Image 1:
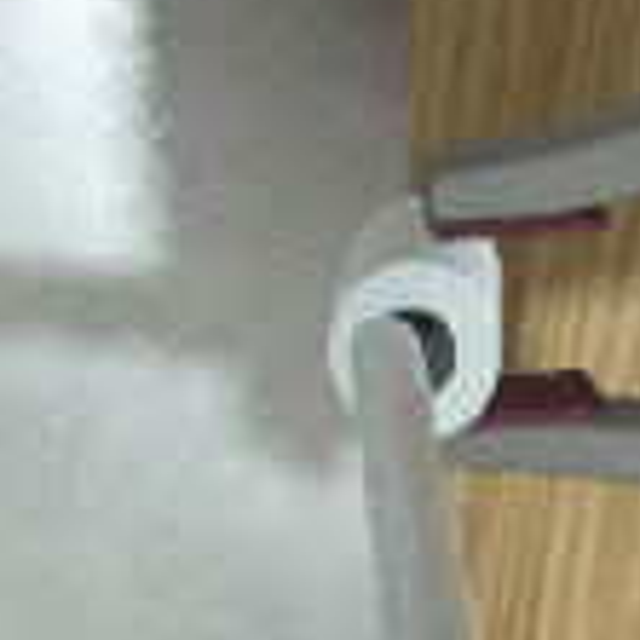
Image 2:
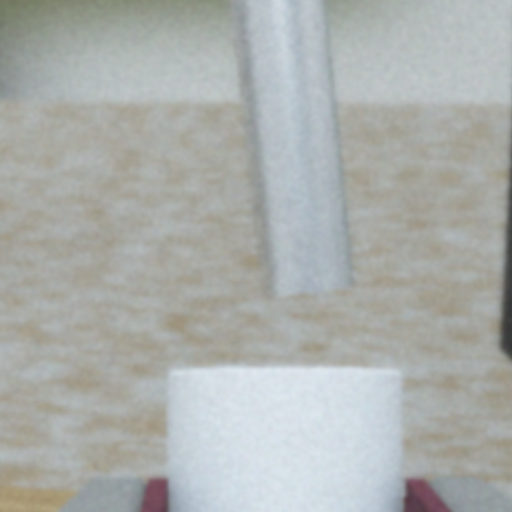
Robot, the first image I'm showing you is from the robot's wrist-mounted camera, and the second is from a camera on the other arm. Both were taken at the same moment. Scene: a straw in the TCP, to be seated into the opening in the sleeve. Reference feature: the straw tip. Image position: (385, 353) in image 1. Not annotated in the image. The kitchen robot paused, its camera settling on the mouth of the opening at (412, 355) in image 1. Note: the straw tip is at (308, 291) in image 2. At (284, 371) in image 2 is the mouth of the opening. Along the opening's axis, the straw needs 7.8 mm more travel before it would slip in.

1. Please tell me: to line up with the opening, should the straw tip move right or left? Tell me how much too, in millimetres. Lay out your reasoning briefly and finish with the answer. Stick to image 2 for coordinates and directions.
Tip at (308, 291), opening at (284, 371)
Gap along the axis ≈ 7.8 mm
Pushed straight in, it lands at (308, 371)
Its miss has a component of 23.9 px right
Scale that way ≈ 10.49 px/mm
Offset = 23.9 / 10.49 = 2.3 mm
So: 2.3 mm left
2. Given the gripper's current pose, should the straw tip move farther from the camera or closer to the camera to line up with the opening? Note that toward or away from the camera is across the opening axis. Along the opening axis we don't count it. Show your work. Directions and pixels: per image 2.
Image 2: tip at (308, 291), opening at (284, 371)
Image 1: tip at (385, 353), opening at (412, 355)
Let g be the gap along the axis, d the offset away from image 2's camera, and s the offset to the right in image 2
s ≈ 2.3 mm
In image 2 it looks 7.7 mm out along the axis: 1.0 g - 0.03 d = 7.7
In image 1 it looks -3.3 mm across the axis (right is positive): -0.99 d - 0.15 s = -3.3
Solving: g = 7.8 mm, d = 3.0 mm
So: closer
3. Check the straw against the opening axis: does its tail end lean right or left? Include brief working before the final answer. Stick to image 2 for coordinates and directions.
Tip at (308, 291)
20 mm back along its center line: (286, 81)
If it were straight, that would be at (308, 83)
The difference has a component of 22.1 px left
At about 10.49 px/mm, that's 22.1 / 10.49 = 2.1 mm
Its tail end leans asin(2.1 / 20) = 6° that way, so its tip points right
So: left
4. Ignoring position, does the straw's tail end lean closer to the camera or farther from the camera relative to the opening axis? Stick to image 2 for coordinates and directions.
closer
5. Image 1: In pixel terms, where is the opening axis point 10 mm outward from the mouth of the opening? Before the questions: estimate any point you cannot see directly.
(409, 379)
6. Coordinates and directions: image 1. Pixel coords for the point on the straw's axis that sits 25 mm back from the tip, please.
(399, 443)
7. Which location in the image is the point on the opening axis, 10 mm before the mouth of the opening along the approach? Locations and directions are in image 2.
(284, 265)
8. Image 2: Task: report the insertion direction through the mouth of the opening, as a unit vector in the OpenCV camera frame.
[0.00, 1.00, 0.01]
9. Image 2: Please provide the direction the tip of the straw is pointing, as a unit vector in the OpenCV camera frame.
[0.12, 0.99, 0.12]
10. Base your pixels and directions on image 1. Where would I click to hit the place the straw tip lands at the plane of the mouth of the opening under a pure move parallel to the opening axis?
(388, 335)
